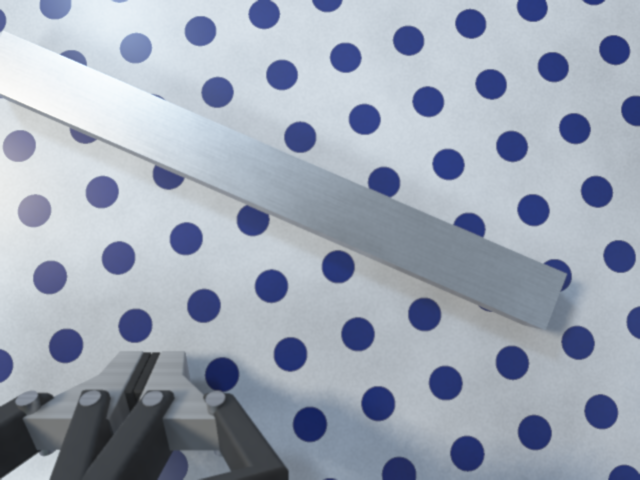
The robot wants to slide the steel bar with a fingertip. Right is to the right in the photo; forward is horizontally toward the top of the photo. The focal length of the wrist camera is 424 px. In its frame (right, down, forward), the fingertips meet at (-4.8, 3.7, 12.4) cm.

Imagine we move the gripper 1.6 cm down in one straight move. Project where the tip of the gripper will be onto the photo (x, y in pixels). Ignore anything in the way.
(173, 356)

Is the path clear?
No.
